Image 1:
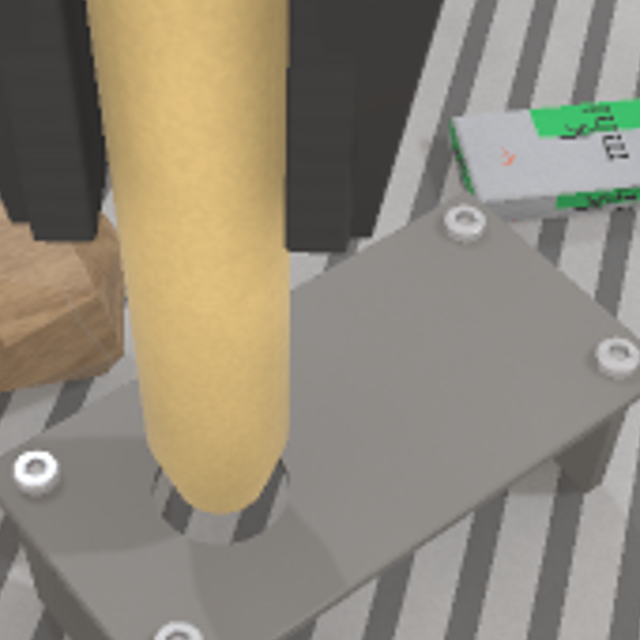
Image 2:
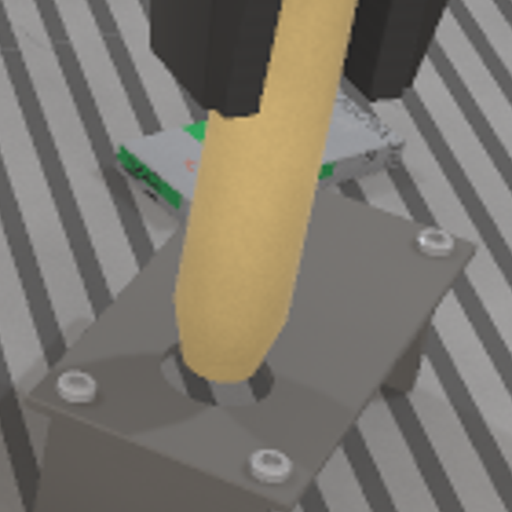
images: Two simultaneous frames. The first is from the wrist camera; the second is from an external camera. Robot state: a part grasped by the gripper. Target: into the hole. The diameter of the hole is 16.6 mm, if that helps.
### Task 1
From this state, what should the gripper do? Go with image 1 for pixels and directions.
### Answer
It's lined up and straight, so push it straight in.
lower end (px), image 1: (220, 476)
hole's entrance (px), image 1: (221, 486)
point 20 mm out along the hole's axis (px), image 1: (216, 383)
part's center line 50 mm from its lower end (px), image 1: (200, 160)
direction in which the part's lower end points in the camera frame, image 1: [-0.01, 0.54, 0.84]
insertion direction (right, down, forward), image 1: [-0.02, 0.54, 0.84]
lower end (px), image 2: (219, 359)
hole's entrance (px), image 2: (217, 371)
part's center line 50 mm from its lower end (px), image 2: (279, 65)
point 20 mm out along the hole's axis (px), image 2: (240, 259)
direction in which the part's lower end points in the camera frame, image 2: [-0.07, 0.84, 0.55]
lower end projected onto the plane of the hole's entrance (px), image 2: (217, 371)
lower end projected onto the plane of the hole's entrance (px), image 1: (221, 486)
